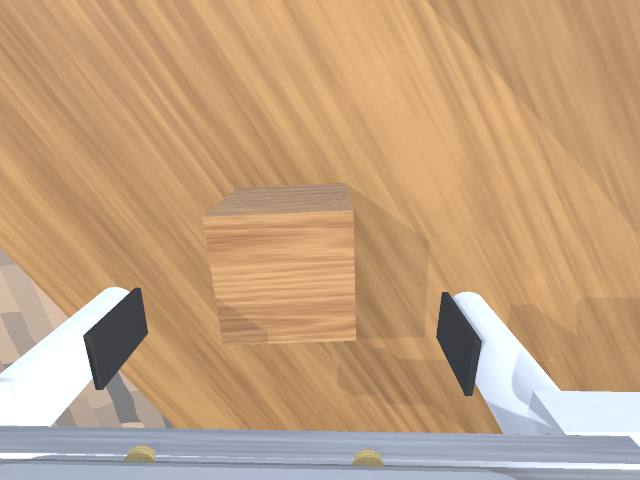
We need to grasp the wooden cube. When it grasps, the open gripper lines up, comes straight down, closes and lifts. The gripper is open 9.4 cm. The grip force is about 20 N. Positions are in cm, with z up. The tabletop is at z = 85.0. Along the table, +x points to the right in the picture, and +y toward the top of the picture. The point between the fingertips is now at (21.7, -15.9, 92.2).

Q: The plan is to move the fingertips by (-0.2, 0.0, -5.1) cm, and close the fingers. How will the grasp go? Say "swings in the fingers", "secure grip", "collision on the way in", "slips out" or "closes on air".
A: secure grip

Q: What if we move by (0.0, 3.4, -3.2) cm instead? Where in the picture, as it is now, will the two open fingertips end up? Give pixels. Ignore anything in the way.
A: (170, 187) and (423, 190)

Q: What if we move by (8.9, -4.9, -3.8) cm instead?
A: (392, 362) and (598, 365)

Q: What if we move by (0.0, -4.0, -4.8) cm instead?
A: (204, 332) and (400, 335)

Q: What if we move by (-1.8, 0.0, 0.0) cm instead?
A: (88, 310) and (380, 314)

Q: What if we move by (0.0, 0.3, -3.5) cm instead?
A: (183, 261) and (414, 264)

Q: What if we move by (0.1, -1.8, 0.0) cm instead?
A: (157, 357) and (436, 361)

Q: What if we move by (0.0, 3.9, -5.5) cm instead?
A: (190, 165) and (410, 167)

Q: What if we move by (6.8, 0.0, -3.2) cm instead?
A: (350, 271) and (586, 274)
